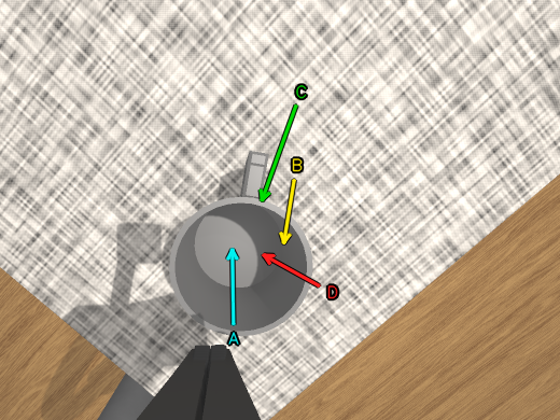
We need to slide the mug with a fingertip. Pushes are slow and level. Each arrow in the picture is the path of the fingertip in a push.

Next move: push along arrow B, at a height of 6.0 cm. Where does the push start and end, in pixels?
From (294, 180) to (283, 242)

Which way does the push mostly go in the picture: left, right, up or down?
down

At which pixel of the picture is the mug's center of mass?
(240, 245)

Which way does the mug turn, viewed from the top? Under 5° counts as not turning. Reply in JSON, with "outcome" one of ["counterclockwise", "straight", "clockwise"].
{"outcome": "clockwise"}
